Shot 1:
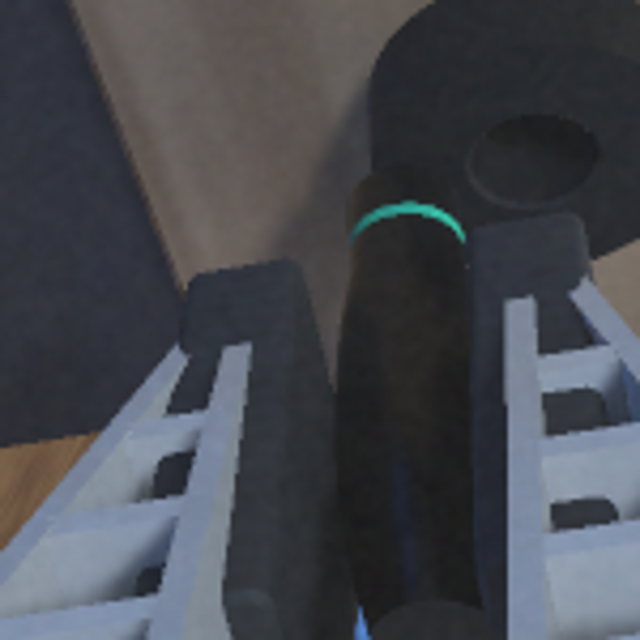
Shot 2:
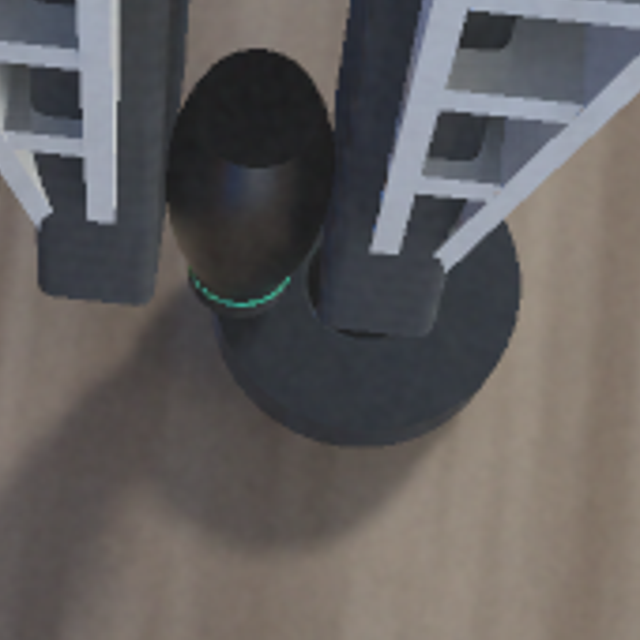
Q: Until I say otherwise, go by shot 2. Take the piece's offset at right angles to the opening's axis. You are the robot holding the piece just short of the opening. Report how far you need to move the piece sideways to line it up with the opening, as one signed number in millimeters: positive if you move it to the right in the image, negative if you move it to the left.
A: +9 mm

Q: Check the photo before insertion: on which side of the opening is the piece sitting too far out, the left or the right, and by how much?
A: The left, 9 mm

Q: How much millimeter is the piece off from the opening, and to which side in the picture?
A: 9 mm to the left
